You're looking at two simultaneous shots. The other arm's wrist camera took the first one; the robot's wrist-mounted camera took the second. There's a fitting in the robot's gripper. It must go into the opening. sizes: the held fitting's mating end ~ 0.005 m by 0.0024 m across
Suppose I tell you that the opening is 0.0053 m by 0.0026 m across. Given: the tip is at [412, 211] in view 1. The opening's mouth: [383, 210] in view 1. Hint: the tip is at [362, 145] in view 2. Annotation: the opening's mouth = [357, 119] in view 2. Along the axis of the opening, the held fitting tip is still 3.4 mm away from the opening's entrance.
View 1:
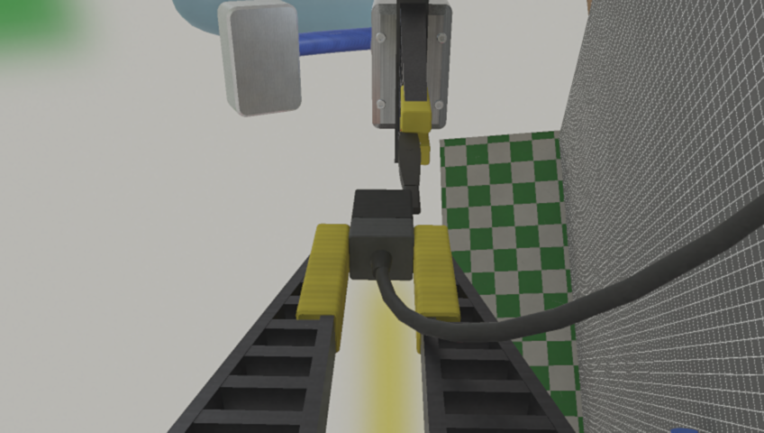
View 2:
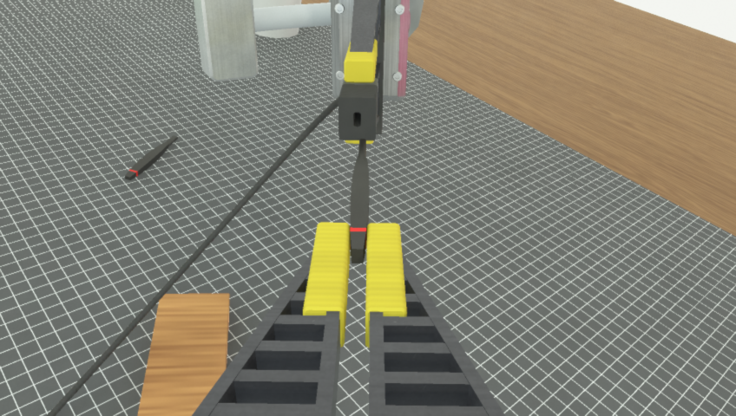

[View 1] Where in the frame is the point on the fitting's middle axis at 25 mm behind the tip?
[410, 174]
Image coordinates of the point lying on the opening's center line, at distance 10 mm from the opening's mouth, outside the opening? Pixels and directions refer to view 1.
[384, 193]
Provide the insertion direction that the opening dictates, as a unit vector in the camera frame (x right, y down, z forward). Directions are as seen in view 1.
[-0.02, 0.49, -0.87]
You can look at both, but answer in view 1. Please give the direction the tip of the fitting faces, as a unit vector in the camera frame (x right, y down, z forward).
[-0.02, 0.47, -0.88]
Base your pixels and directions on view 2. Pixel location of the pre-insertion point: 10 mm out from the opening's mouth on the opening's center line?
[355, 130]
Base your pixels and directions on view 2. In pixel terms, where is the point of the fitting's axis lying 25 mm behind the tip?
[361, 176]
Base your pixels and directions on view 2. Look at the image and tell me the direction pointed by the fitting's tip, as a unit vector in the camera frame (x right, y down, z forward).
[0.01, -0.48, 0.88]
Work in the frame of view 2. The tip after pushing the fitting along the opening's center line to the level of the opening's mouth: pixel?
[363, 141]
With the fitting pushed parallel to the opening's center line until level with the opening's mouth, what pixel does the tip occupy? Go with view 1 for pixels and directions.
[412, 217]
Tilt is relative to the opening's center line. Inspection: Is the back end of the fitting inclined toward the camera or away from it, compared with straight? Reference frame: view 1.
The back end is inclined 2° away from the camera.
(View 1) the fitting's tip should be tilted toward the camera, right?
no
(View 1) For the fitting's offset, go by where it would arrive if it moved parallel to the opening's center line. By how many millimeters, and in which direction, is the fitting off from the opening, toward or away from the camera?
2 mm away from the camera
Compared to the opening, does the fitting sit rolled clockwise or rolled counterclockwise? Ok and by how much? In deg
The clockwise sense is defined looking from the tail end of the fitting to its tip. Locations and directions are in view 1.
0°
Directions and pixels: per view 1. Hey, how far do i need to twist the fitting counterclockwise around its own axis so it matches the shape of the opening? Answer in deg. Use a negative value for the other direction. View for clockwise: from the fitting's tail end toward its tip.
0
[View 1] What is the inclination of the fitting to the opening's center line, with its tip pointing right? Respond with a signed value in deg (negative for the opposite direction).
0
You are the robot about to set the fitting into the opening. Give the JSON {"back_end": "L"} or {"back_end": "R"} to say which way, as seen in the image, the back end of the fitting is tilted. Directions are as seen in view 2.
{"back_end": "R"}
